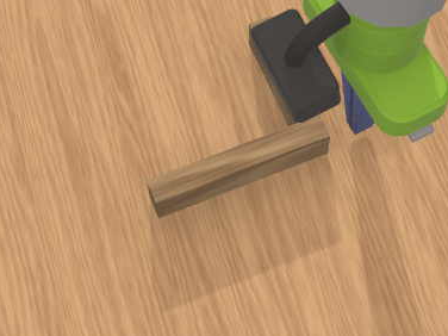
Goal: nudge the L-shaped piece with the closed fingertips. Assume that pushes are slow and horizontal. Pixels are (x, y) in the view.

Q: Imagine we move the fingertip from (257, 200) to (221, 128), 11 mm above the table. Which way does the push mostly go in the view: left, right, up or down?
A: up

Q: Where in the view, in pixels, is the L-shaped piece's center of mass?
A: (257, 130)

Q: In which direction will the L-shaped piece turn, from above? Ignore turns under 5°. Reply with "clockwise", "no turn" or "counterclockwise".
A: clockwise
